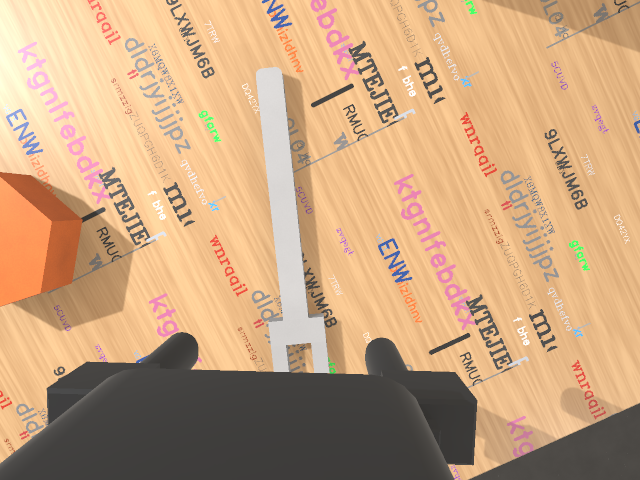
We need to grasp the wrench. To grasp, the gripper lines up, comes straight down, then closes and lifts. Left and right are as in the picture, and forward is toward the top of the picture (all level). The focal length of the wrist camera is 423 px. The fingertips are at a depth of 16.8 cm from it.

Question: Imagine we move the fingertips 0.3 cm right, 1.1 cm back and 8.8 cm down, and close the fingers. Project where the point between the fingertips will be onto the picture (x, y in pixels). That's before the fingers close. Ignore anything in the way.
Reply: (301, 320)

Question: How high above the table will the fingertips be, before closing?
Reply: 0.5 cm

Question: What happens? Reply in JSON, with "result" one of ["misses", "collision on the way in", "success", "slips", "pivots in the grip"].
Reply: {"result": "success"}
